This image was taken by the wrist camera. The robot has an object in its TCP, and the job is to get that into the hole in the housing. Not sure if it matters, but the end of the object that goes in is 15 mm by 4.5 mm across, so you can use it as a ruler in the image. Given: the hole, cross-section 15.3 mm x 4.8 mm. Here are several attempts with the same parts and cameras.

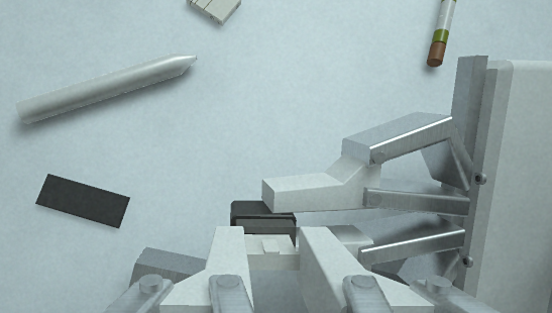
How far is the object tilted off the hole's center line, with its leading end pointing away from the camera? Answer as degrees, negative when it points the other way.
0

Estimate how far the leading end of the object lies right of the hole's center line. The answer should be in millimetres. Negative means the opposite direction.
0.0

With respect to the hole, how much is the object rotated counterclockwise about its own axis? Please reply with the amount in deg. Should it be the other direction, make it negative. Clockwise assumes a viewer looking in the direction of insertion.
0

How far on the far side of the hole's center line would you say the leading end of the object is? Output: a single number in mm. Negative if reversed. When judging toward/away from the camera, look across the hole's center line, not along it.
0.0

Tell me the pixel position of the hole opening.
[265, 240]

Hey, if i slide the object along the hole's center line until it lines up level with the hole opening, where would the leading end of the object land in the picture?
[265, 240]

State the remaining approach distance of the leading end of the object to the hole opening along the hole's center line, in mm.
0.2 mm

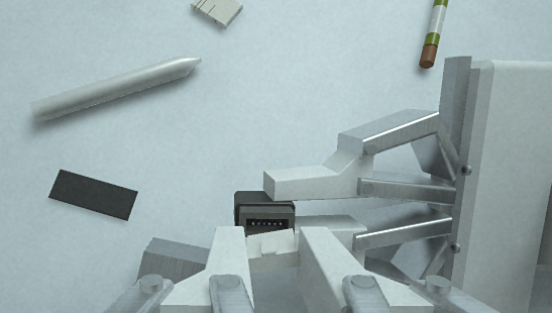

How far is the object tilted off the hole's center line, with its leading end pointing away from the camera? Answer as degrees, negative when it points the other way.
-3

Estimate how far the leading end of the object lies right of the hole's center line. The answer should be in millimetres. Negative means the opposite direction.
0.0

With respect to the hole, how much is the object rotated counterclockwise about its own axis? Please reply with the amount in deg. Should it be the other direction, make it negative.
14

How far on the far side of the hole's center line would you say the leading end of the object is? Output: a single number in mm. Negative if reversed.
0.0

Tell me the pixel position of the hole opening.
[267, 225]

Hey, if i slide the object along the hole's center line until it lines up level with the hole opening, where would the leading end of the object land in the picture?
[267, 225]

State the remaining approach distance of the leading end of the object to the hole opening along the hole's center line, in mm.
11.3 mm

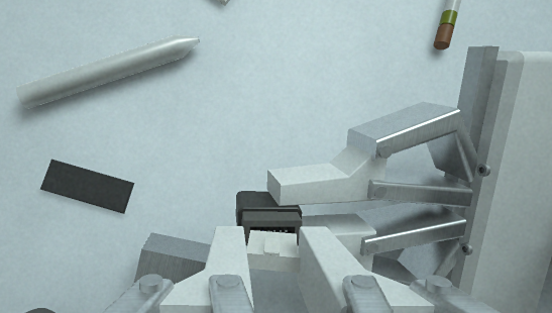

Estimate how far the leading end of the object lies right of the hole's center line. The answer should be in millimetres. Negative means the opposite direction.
-0.2

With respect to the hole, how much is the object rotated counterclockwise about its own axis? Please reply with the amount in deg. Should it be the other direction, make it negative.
0

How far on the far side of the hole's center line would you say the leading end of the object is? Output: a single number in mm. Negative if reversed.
0.0

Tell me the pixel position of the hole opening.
[272, 233]

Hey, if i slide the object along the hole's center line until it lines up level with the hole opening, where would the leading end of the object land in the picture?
[271, 233]

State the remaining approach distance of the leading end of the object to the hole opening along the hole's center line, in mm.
3.0 mm

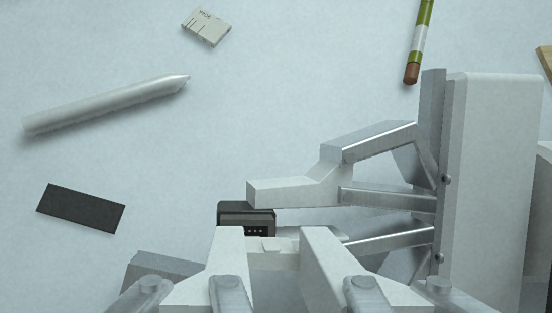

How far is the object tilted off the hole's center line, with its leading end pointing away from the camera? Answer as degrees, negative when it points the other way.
0

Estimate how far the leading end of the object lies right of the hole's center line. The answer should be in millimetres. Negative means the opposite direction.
5.2

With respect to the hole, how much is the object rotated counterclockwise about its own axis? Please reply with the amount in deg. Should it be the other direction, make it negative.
-1

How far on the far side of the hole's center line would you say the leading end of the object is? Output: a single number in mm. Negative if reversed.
1.4

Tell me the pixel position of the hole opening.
[247, 232]

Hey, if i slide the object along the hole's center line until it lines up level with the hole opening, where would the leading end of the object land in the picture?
[262, 232]

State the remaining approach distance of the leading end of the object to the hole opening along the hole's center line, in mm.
11.3 mm
